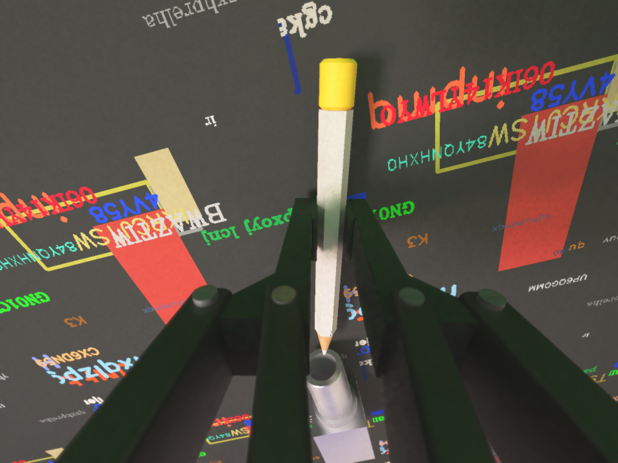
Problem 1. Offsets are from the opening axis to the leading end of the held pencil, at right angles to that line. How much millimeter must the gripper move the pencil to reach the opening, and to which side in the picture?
3.1 mm to the left
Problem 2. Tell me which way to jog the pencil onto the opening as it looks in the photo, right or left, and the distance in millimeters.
Left, 3.1 millimeters
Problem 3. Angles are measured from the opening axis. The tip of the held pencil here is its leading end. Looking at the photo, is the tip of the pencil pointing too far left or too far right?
It's pointing too far left.
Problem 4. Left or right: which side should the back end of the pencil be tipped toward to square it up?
Left
